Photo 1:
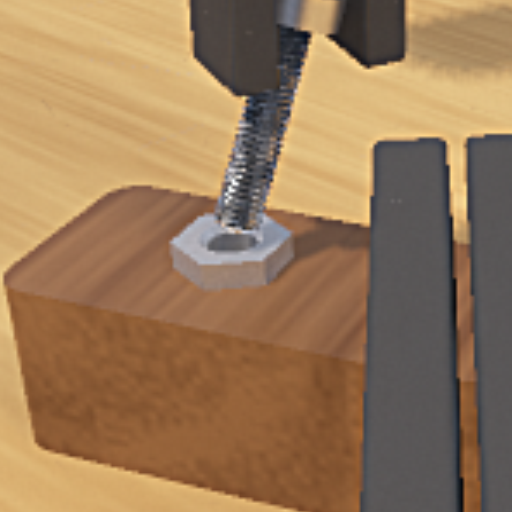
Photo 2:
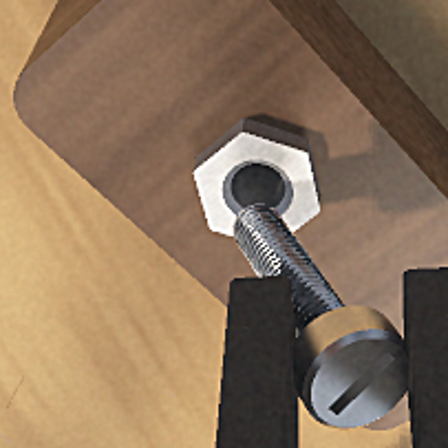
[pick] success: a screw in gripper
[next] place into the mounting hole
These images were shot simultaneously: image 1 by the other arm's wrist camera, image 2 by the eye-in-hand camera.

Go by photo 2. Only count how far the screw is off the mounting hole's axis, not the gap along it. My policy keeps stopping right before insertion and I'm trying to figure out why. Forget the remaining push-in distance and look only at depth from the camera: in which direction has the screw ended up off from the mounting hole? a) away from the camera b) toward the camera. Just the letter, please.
a
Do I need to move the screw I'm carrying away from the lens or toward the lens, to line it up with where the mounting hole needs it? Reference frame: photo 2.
I need to move it toward the lens.
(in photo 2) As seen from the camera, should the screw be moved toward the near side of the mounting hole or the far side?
near
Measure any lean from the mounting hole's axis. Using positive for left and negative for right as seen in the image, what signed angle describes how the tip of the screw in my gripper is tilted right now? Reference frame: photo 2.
20°
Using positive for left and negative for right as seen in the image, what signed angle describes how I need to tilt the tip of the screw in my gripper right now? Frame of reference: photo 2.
-20°
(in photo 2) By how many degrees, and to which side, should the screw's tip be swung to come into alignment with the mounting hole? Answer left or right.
20 degrees, right
